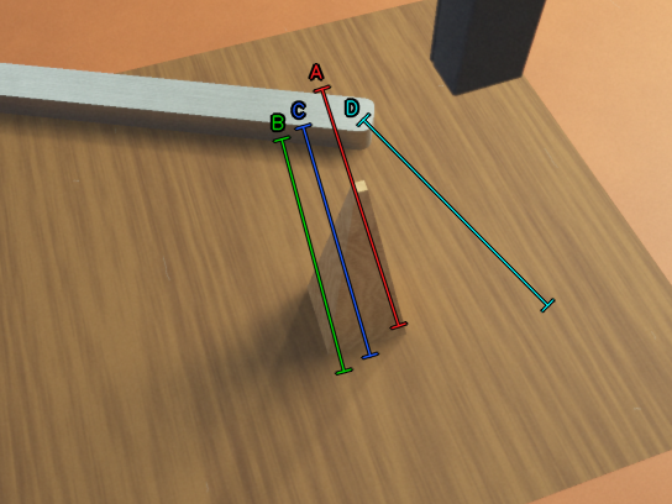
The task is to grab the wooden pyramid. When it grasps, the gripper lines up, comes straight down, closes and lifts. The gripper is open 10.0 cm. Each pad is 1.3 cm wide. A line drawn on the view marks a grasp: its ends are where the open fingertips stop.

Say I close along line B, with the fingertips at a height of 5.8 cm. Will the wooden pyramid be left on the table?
Yes.
